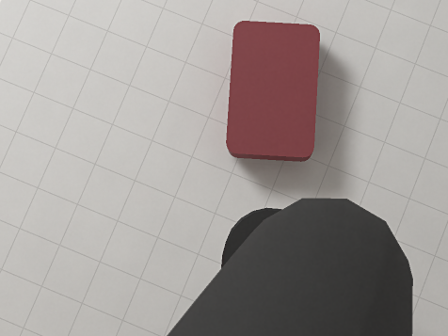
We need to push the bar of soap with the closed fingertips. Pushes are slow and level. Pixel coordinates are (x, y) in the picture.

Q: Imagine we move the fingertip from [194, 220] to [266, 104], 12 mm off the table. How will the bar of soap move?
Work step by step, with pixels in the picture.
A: In the picture, it goes mostly up.
The center of mass is at [273, 92].
The push's line passes through the center of mass.
Pushing up, through the center of mass, slides it with almost no turn.
Answer: It slides along with almost no turn.
